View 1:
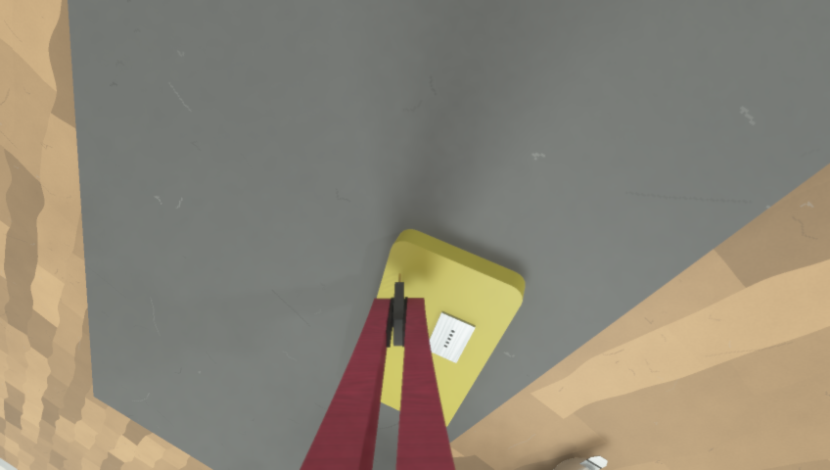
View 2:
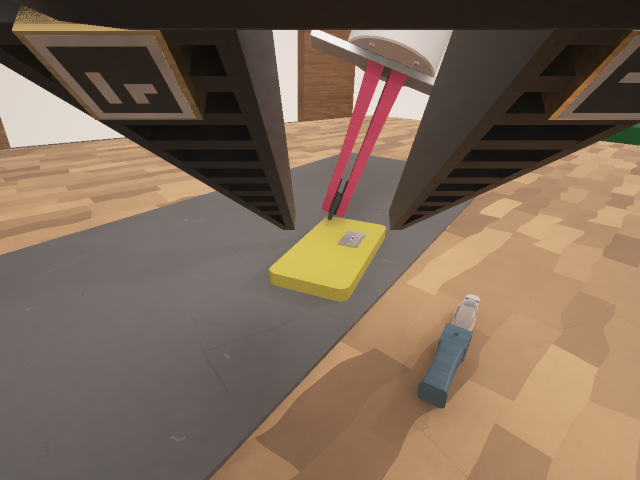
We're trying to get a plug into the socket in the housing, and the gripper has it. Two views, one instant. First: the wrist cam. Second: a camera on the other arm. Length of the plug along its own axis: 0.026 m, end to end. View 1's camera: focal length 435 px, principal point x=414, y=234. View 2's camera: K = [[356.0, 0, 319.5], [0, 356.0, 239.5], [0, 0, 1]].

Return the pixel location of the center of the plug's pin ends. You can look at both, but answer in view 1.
x=399, y=284
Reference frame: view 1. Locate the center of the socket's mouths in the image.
x=449, y=339
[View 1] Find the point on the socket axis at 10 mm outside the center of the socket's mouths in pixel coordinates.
x=442, y=357
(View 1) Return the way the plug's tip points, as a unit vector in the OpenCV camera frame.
[0.00, -0.56, 0.83]
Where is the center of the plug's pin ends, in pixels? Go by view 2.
x=327, y=223
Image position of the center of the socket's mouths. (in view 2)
x=352, y=238
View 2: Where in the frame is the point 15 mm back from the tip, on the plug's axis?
x=334, y=207
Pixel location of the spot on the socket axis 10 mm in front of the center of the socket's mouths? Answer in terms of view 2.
x=353, y=225
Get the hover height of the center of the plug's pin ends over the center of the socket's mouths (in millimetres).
0.3
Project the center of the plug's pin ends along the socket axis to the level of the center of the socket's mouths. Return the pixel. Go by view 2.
x=327, y=223
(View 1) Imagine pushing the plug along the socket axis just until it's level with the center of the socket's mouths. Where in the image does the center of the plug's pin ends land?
x=400, y=283
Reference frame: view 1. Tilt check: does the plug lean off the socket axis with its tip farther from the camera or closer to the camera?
Farther
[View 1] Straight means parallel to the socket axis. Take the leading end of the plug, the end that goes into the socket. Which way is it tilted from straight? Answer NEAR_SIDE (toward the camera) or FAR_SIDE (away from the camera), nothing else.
FAR_SIDE
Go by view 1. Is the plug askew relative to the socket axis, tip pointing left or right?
Left
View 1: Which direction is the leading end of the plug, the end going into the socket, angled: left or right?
left
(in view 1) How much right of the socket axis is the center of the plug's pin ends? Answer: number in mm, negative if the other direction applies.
-27.1
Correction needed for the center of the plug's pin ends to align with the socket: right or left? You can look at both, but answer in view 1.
Right
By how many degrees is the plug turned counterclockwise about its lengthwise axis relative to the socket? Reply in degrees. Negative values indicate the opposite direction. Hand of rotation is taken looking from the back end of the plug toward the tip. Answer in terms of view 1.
13.9
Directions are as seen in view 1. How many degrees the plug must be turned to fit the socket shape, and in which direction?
13.9° clockwise
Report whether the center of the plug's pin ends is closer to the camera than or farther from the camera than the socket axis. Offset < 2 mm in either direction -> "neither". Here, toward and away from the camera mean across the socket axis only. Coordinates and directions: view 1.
Closer
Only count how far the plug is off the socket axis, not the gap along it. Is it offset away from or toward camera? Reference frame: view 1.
Toward
